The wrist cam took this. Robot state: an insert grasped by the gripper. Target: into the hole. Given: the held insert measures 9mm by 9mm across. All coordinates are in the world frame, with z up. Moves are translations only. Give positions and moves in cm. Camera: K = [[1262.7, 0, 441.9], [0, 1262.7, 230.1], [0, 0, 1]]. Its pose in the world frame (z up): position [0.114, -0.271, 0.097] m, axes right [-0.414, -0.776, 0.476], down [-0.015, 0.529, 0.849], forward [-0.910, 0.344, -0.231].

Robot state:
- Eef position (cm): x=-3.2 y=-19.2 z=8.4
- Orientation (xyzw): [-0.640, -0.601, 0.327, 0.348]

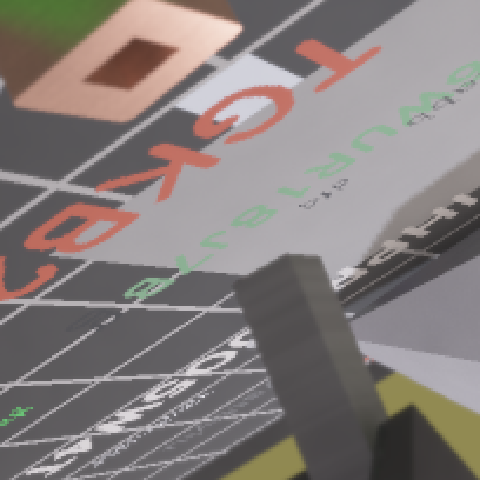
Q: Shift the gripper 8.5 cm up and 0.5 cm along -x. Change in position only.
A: x=-0.5 y=0.0 z=8.5
